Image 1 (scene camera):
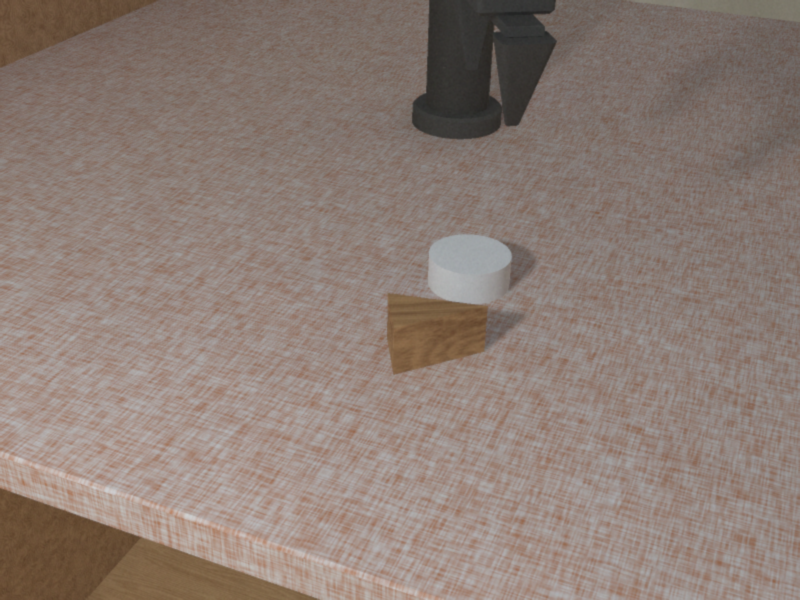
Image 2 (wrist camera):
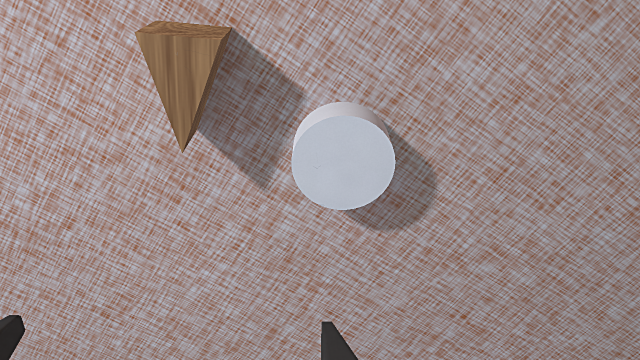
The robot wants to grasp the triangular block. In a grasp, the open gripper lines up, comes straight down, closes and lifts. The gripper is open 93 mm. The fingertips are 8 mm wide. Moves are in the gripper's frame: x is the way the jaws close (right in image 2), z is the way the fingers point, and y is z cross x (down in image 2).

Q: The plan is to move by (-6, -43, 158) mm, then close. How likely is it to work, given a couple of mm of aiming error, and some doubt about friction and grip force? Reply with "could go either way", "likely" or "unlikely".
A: likely
